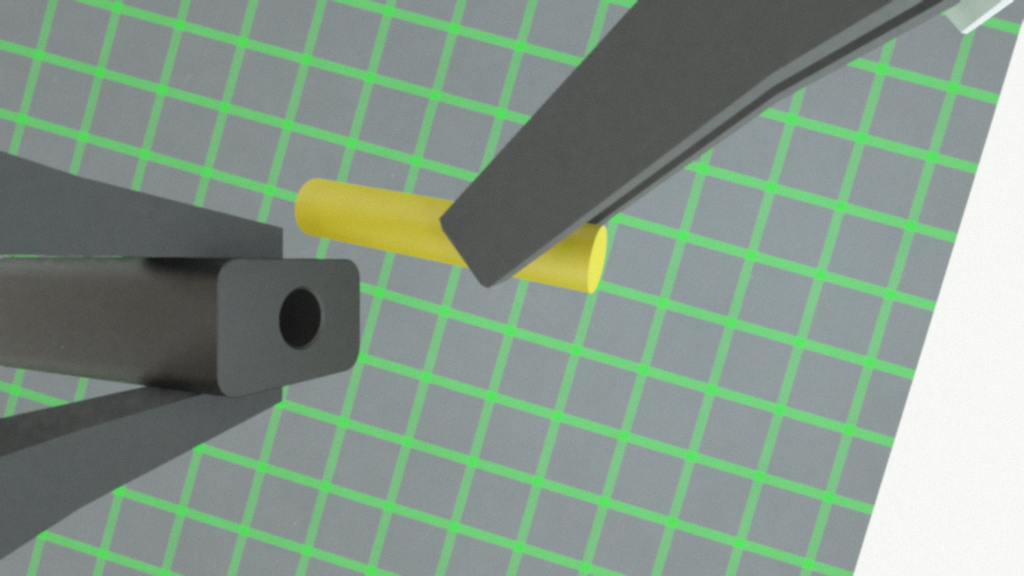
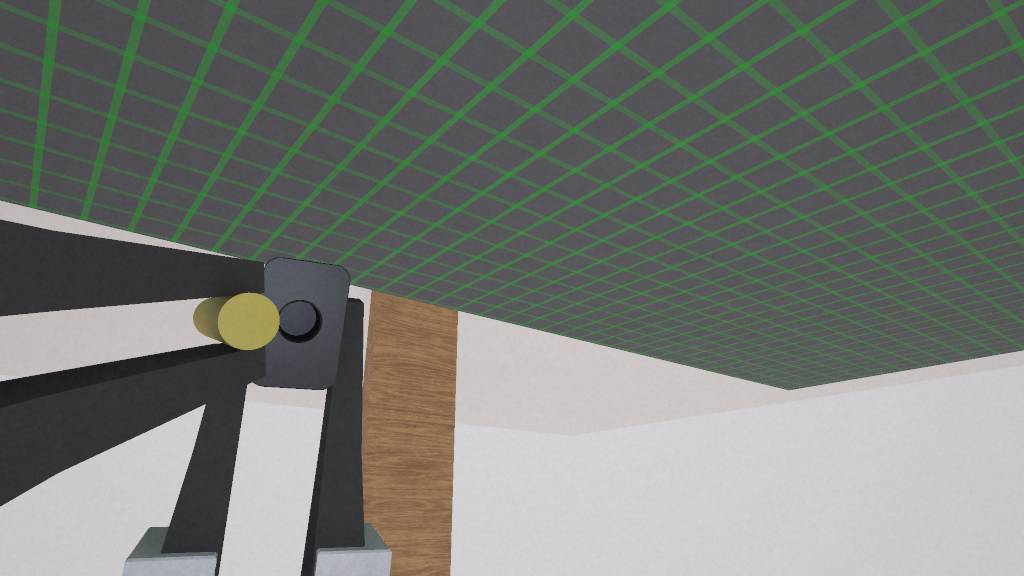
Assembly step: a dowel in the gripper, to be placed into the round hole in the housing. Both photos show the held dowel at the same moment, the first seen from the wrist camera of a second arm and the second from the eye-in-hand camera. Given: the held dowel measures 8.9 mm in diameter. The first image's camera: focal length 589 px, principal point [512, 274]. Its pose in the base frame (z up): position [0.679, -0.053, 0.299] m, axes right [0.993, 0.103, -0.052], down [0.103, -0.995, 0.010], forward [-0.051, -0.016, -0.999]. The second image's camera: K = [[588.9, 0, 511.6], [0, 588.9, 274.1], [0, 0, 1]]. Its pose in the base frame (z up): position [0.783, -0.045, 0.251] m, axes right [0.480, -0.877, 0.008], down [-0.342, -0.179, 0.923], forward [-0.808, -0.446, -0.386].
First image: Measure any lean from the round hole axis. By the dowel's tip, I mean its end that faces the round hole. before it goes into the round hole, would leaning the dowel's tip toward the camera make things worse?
yes
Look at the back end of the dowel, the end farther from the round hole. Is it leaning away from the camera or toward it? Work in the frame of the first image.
Away
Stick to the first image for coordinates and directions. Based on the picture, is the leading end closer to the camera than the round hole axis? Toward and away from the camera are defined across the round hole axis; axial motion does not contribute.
Yes
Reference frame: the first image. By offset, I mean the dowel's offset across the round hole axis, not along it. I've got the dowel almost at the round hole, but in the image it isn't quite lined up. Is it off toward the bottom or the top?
top
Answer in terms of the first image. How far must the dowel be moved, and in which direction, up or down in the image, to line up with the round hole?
18 mm down
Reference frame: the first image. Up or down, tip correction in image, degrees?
Down 10°
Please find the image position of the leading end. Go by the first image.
[314, 206]
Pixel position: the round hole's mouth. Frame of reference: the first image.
[303, 318]
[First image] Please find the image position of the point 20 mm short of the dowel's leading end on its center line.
[427, 227]
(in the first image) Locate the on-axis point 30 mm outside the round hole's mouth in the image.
[469, 327]
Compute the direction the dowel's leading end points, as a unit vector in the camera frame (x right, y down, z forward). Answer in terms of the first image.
[-0.92, -0.19, 0.33]
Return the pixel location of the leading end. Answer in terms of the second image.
[215, 317]
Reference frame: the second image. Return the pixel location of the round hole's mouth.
[299, 321]
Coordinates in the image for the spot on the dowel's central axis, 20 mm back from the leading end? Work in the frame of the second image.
[227, 318]
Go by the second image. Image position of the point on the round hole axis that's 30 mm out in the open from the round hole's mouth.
[306, 331]
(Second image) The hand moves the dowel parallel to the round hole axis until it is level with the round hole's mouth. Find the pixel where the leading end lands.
[217, 316]
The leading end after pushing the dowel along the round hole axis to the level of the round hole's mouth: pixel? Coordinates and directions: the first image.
[299, 207]
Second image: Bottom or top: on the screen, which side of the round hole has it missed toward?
top
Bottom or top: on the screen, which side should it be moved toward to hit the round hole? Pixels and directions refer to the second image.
bottom
